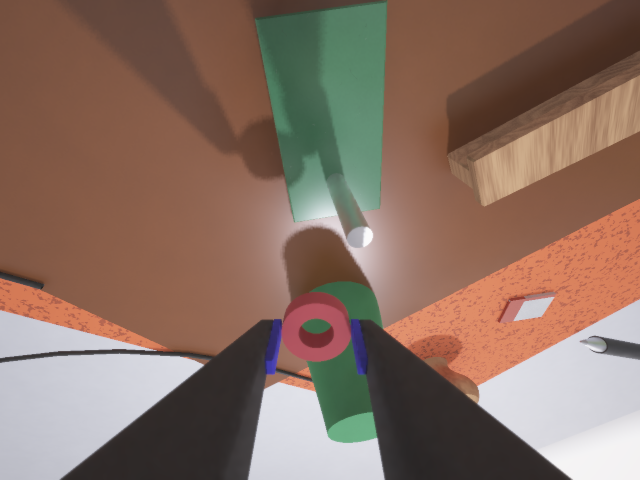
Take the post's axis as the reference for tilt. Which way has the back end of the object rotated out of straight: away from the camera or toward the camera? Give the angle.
Toward the camera, 18°

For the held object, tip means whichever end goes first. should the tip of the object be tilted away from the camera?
no

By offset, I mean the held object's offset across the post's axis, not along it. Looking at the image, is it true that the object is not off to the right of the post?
Yes

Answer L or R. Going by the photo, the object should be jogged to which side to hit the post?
R

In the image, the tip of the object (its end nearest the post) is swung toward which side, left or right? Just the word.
right

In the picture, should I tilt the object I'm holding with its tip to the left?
Yes

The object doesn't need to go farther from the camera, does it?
No, it doesn't.

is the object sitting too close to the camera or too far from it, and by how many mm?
too far from the camera, 26 mm

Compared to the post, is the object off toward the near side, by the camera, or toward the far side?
Toward the far side, 26 mm.
